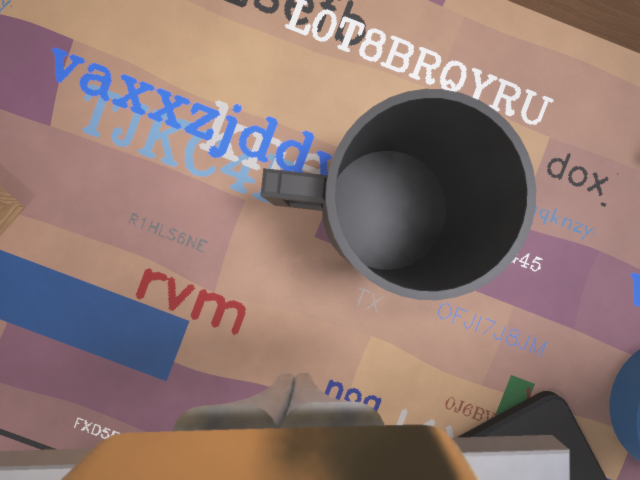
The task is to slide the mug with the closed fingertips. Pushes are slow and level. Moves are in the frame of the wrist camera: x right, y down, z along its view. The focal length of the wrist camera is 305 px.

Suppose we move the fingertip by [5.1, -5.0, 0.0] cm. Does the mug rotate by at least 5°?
Yes.
